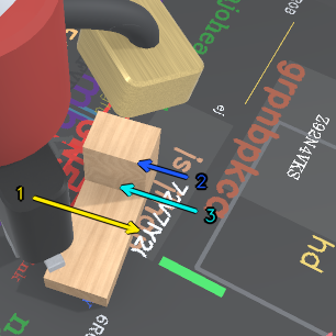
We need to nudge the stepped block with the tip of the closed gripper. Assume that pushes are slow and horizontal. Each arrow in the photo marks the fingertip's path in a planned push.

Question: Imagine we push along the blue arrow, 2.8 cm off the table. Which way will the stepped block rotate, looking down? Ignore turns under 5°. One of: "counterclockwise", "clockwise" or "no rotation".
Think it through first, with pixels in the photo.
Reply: The push goes from (186, 177) to (140, 163).
In the photo, it goes mostly left.
The center of mass is at (110, 194). Projected to the push's height, it's at (110, 186).
The push's line passes above the center of mass.
Pushing left, above the center of mass, turns it counterclockwise.
Answer: counterclockwise
